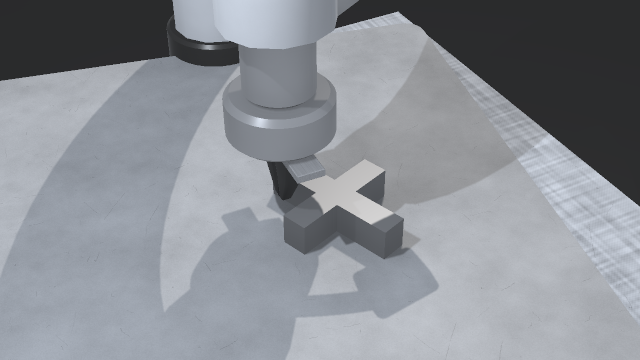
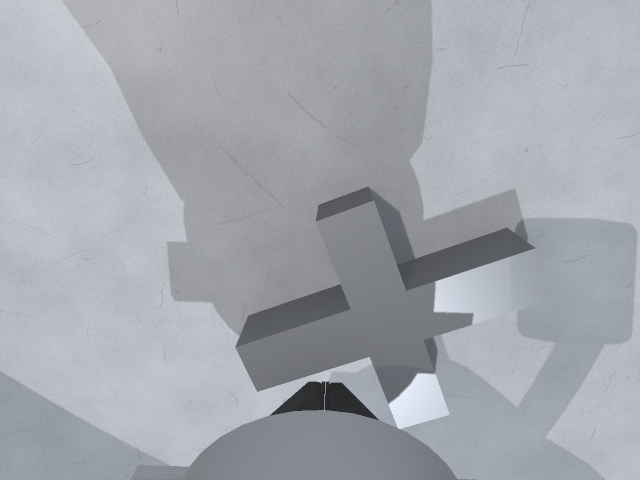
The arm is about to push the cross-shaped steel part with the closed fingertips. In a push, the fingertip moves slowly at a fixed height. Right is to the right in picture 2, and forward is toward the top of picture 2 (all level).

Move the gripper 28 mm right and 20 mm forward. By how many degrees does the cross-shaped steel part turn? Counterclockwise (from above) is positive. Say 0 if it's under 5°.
18

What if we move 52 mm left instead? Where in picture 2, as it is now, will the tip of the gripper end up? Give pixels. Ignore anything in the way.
(188, 386)

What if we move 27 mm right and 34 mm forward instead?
(403, 306)
